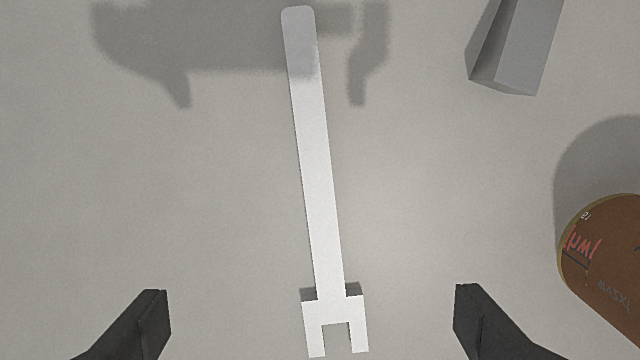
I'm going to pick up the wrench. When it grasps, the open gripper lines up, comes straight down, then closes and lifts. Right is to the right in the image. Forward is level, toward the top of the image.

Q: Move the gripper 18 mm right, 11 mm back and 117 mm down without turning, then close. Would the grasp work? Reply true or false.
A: false
